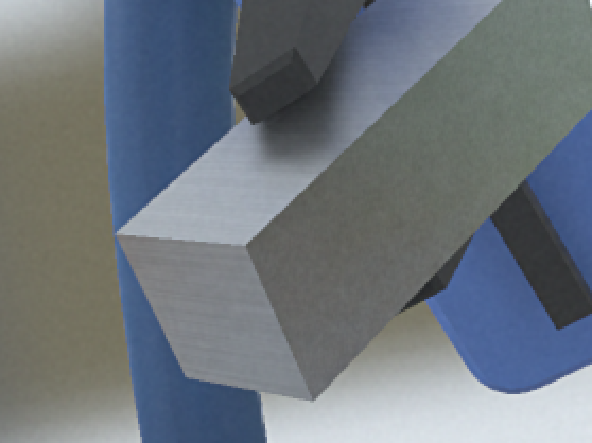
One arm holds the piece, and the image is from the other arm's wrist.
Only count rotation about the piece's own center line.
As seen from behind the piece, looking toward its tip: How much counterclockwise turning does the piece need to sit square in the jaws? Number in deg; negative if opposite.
-16
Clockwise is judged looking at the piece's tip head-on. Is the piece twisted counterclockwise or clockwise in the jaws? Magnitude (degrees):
Clockwise, 16°
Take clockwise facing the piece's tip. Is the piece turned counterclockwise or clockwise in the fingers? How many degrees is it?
Clockwise, 16°
